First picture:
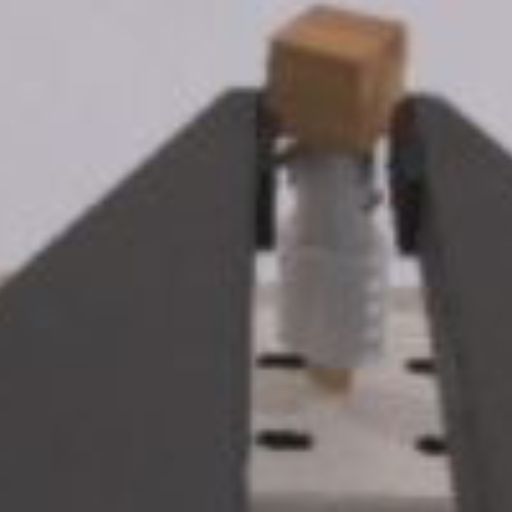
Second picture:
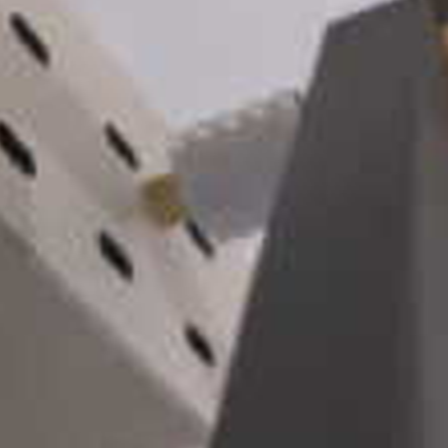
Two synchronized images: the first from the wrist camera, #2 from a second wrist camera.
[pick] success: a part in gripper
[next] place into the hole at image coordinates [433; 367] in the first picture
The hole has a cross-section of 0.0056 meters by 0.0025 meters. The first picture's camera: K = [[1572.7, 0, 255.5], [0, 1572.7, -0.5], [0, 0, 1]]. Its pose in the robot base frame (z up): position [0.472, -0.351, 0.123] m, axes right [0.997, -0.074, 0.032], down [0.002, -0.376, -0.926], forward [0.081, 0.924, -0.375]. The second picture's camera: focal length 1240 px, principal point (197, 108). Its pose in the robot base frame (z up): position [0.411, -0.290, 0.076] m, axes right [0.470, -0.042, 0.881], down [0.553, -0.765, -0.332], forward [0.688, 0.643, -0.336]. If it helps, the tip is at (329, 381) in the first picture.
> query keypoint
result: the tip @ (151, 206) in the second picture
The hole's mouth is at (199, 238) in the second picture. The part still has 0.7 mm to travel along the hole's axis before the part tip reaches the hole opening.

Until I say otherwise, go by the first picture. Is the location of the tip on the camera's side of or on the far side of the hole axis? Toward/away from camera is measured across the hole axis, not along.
camera's side
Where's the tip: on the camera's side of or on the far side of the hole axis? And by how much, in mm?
camera's side, 5.0 mm
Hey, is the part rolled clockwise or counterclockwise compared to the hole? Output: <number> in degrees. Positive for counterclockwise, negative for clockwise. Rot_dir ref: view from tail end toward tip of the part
-29
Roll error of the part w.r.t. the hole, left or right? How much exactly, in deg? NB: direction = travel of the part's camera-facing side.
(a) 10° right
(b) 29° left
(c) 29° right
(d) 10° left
b
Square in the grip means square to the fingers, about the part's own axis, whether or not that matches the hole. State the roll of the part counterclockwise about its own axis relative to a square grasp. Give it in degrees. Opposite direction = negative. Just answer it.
-29
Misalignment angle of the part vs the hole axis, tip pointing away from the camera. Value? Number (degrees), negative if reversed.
1
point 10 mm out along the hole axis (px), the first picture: (440, 281)
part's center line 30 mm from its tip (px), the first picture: (336, 106)
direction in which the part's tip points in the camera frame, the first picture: [0.00, 0.92, 0.39]
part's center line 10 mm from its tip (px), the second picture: (249, 171)
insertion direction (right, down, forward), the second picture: [-0.88, 0.33, 0.34]
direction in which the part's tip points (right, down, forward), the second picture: [-0.87, 0.34, 0.37]
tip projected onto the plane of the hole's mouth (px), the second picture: (145, 209)
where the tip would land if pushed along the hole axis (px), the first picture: (329, 387)
